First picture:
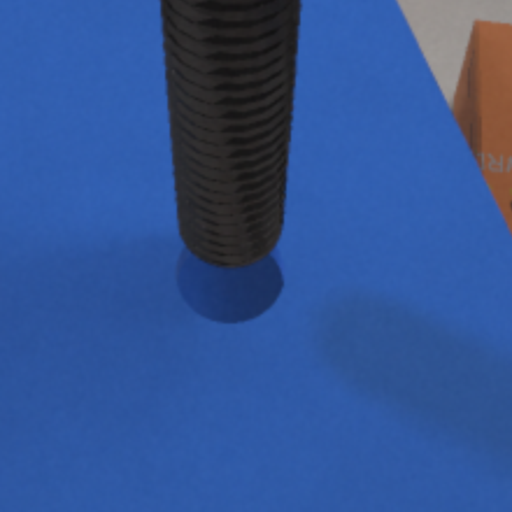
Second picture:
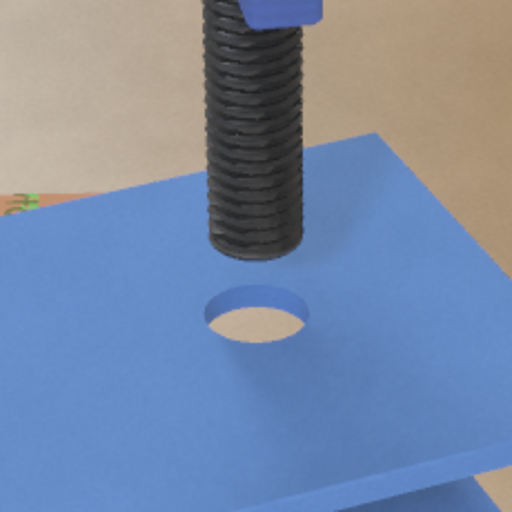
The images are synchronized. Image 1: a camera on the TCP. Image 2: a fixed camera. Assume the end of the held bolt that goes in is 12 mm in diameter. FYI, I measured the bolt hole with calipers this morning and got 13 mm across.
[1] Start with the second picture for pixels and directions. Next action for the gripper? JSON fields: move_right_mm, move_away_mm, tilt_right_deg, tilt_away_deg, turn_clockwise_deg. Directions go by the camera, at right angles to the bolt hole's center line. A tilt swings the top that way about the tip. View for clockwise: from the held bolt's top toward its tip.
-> {"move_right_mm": 0.0, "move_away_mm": -0.1, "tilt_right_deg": 0, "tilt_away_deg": 0, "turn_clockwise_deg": 0}
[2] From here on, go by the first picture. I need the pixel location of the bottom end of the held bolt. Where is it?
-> (230, 222)
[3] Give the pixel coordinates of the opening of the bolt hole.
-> (230, 271)
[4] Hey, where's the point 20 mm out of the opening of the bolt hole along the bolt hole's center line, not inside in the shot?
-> (230, 175)
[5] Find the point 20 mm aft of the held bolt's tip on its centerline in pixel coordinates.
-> (230, 110)
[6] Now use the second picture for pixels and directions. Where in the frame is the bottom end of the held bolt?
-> (255, 237)
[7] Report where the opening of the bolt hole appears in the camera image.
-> (256, 313)
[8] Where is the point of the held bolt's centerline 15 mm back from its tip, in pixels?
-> (254, 131)
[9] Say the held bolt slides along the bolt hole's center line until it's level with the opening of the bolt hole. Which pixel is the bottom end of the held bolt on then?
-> (256, 312)
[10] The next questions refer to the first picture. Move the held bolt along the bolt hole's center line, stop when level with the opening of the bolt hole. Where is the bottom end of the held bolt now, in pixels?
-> (230, 271)
